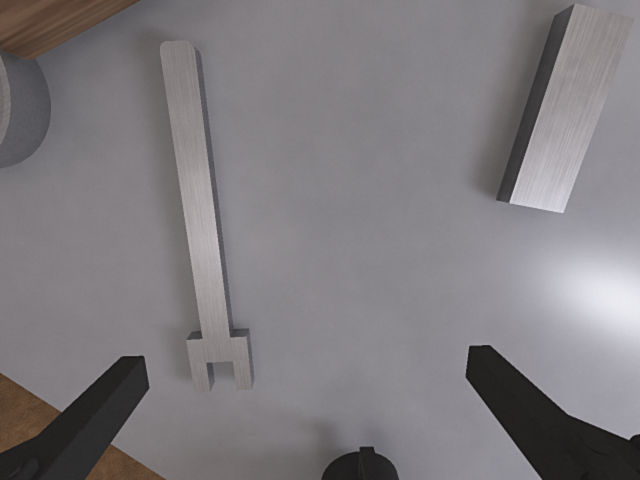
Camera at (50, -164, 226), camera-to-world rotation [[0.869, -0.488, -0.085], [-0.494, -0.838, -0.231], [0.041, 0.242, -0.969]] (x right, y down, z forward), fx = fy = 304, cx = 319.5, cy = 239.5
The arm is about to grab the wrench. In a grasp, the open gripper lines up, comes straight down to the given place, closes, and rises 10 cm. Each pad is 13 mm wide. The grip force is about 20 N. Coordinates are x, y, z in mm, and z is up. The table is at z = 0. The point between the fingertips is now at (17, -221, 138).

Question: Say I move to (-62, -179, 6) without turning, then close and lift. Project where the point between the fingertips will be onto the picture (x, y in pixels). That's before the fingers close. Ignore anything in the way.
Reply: (187, 259)

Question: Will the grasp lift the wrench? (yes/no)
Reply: yes

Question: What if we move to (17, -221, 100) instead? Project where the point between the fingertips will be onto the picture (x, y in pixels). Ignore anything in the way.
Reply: (309, 313)

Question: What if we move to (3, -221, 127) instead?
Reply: (275, 366)
